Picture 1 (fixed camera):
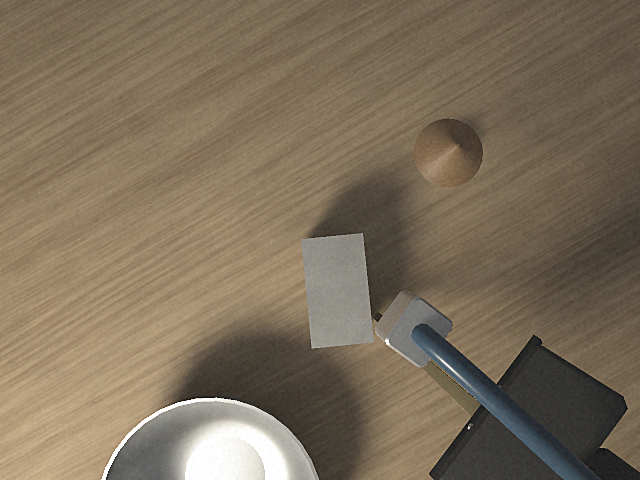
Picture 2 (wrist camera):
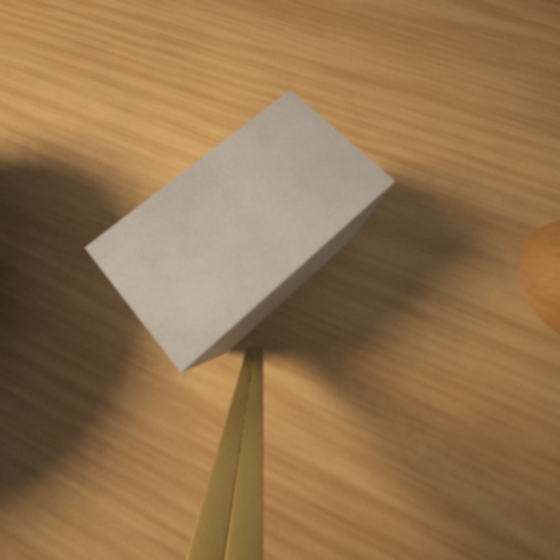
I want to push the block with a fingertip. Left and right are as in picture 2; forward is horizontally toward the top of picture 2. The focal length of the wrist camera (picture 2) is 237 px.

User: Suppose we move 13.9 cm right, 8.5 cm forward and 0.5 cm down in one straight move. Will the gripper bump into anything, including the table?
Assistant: No.
